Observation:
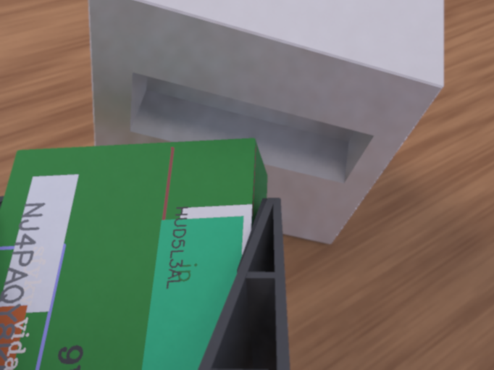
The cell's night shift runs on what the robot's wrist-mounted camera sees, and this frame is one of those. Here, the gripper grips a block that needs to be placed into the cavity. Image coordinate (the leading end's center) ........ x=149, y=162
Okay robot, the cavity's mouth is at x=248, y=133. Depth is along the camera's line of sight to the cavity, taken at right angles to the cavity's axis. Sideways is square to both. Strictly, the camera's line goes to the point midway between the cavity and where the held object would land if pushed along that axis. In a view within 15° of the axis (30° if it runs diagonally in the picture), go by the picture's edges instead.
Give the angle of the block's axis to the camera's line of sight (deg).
64 degrees

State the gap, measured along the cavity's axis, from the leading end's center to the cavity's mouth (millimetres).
14 mm

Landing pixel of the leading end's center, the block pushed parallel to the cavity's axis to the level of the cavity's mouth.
x=167, y=113

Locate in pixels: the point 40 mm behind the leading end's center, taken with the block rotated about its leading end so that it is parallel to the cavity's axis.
x=87, y=339

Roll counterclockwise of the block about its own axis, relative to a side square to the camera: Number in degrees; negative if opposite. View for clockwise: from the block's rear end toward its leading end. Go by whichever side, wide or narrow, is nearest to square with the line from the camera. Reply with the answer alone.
21

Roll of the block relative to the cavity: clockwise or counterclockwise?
Counterclockwise

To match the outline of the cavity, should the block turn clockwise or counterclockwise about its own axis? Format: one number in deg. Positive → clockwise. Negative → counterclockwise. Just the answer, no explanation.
19

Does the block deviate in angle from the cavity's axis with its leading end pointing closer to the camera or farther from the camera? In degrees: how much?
Closer, 3 degrees

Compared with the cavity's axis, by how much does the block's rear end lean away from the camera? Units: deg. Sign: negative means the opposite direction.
3

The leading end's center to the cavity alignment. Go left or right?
Right

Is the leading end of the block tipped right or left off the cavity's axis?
Left

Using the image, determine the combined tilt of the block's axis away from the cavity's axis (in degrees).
10 degrees
